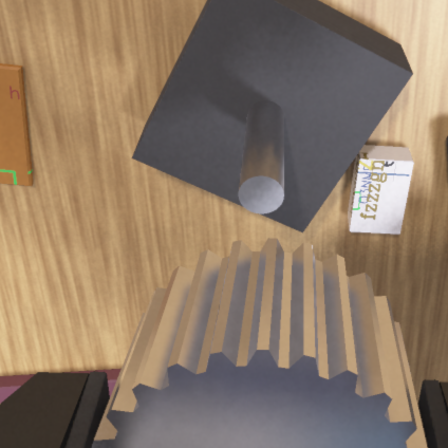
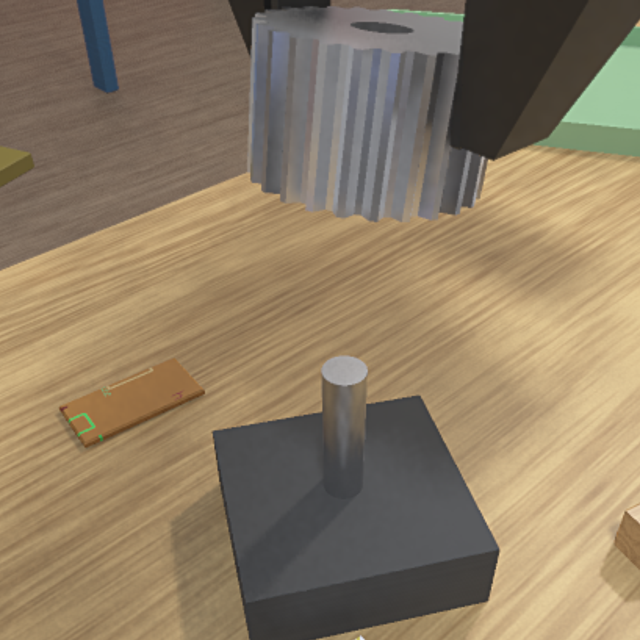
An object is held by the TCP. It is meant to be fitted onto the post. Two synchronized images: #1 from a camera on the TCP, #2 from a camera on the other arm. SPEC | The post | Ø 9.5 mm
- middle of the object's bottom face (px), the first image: (269, 355)
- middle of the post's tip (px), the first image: (261, 195)
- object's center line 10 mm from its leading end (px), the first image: (266, 405)
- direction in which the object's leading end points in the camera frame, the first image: [0.02, -0.34, 0.94]
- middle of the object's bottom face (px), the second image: (363, 177)
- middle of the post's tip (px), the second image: (344, 370)
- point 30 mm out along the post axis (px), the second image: (346, 243)
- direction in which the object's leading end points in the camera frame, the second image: [-0.08, 0.83, 0.55]
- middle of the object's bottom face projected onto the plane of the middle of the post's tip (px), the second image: (358, 373)
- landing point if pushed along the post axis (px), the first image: (274, 190)
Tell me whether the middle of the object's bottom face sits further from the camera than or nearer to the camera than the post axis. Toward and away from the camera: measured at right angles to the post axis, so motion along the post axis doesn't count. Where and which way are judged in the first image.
nearer
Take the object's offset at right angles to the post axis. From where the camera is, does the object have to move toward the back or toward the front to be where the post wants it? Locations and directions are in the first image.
back
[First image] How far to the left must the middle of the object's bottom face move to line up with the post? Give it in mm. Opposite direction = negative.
2.7
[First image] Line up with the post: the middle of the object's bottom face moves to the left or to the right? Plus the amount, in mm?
2.7 mm left
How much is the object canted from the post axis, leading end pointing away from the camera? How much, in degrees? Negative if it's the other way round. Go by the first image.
9
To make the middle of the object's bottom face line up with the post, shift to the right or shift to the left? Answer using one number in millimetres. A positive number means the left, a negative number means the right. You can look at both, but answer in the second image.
2.9
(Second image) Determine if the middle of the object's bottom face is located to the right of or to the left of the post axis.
right
